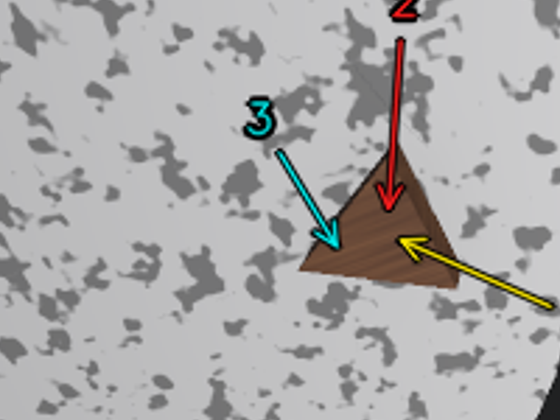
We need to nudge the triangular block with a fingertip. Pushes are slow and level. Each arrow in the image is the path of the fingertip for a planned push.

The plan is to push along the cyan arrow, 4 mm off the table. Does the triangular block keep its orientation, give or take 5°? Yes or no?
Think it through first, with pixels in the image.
The push goes from (279, 152) to (336, 245).
In the image, it goes mostly down.
The center of mass is at (385, 230). Projected to the push's height, it's at (387, 225).
The push's line passes left of the center of mass.
Pushing down, left of the center of mass, turns it counterclockwise.
Answer: No
